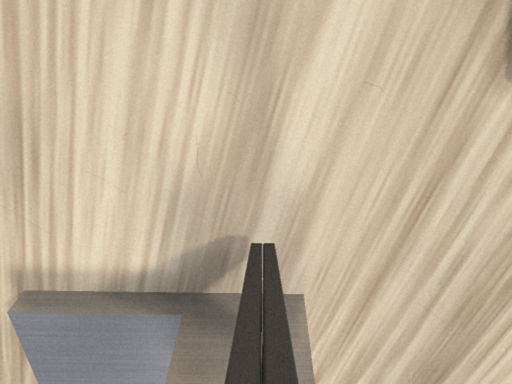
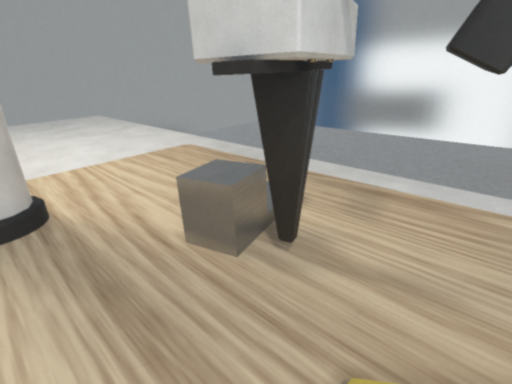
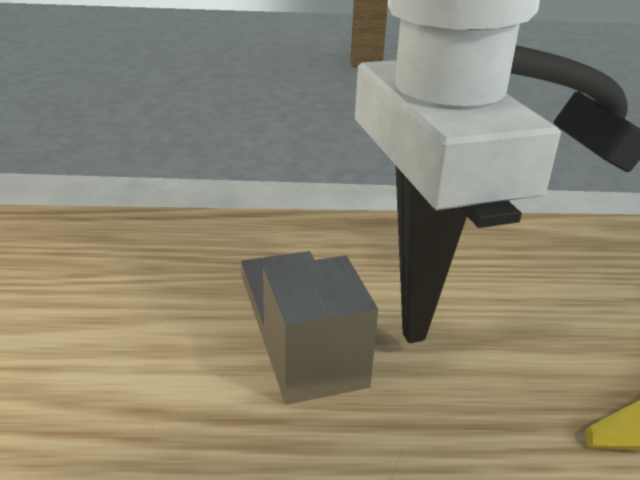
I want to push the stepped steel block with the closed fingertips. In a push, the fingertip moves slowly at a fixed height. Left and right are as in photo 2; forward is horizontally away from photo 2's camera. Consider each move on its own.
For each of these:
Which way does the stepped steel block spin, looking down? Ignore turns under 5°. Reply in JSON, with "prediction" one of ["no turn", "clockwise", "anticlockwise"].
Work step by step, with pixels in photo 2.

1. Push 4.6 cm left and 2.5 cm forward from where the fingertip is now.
Center of mass: (236, 202)
Path: (287, 239) to (231, 226)
Looking along the push, its line passes 2.5 cm left of the center of mass.
Pushing on the left turns it clockwise.
Answer: {"prediction": "clockwise"}

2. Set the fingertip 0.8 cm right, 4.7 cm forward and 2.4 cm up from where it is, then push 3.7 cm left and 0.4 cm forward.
Center of mass: (236, 202)
Path: (291, 188) to (250, 188)
Looking along the push, its line passes 0.1 cm right of the center of mass.
That leaves almost no lever to turn it.
Answer: {"prediction": "no turn"}

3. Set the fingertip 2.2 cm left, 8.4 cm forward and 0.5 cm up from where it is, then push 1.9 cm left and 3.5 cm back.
Center of mass: (236, 202)
Path: (258, 193) to (238, 209)
Looking along the push, its line passes 0.3 cm left of the center of mass.
That leaves almost no lever to turn it.
Answer: {"prediction": "no turn"}
